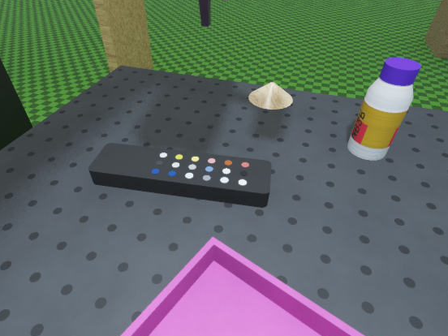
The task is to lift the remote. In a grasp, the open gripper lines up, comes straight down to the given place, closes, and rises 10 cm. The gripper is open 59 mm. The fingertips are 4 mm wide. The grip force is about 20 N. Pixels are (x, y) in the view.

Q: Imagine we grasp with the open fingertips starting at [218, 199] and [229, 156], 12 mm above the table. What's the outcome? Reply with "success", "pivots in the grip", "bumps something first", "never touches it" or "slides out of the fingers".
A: success
